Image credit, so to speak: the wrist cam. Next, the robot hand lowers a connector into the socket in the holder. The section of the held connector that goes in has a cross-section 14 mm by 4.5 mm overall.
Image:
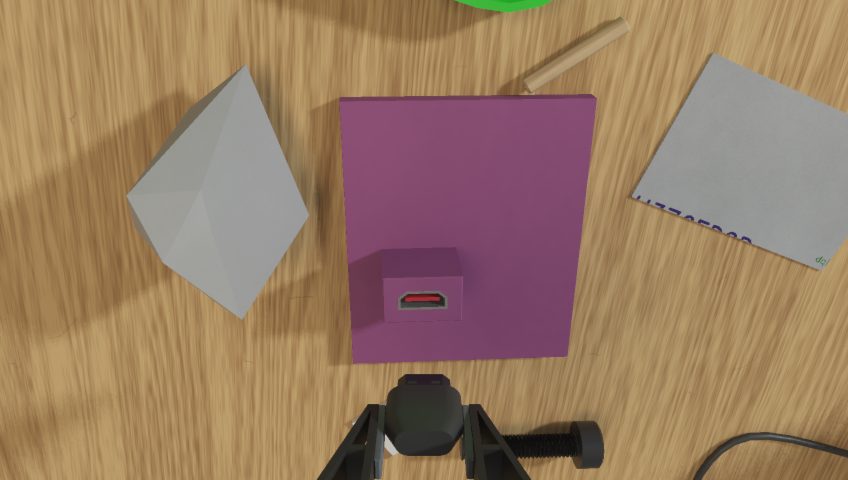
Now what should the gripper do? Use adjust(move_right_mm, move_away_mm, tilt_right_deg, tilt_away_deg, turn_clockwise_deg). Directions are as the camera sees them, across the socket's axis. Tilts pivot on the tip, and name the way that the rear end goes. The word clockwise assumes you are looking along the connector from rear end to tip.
adjust(2.1, 1.1, 3, 5, 0)

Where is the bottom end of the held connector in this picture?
(423, 380)

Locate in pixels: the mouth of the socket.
(422, 300)

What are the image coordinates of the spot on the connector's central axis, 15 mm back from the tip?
(423, 414)

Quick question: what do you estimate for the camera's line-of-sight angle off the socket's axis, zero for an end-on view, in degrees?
31

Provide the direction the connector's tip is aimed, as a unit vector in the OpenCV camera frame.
[0.00, -0.36, 0.93]

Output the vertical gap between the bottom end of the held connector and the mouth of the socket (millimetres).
44

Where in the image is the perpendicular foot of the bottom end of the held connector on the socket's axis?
(432, 382)

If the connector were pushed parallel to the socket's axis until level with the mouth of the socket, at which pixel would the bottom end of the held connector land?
(416, 298)
